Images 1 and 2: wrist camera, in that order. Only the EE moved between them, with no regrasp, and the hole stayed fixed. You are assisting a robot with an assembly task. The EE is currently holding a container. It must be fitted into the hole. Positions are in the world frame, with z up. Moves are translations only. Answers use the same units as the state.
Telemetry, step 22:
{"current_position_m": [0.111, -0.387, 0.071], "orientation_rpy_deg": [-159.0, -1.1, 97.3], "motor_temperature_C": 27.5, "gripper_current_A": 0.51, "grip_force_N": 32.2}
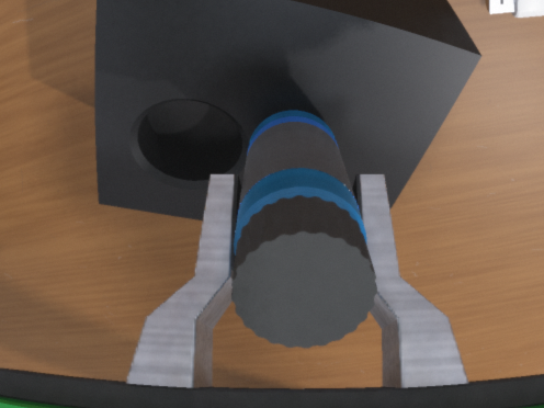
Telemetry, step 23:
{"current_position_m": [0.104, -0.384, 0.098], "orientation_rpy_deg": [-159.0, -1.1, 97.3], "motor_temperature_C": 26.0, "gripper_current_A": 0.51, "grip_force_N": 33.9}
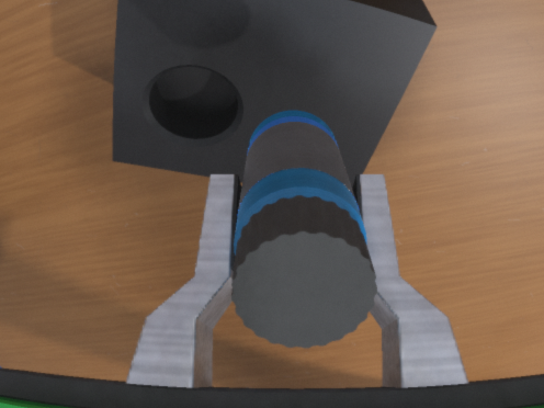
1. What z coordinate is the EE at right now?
0.098
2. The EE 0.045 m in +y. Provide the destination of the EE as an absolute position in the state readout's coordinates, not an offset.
[0.104, -0.339, 0.098]
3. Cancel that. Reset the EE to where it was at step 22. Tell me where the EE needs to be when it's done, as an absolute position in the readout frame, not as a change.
[0.111, -0.387, 0.071]
